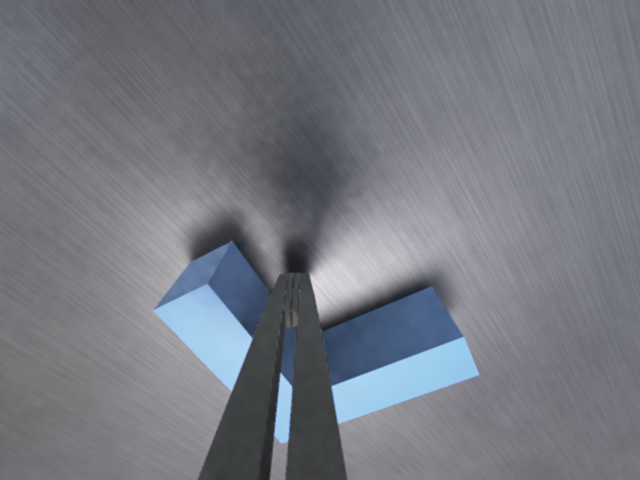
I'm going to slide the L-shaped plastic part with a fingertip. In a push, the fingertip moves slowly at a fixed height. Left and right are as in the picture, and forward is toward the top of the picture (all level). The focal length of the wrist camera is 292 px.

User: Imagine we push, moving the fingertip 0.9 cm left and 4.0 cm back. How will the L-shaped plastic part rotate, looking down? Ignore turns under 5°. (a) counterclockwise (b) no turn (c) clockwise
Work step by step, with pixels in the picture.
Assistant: The push goes from (294, 279) to (279, 350).
In the picture, it goes mostly down.
The center of mass is at (313, 349). Projected to the push's height, it's at (313, 332).
The push's line passes left of the center of mass.
Pushing down, left of the center of mass, turns it counterclockwise.
Answer: a
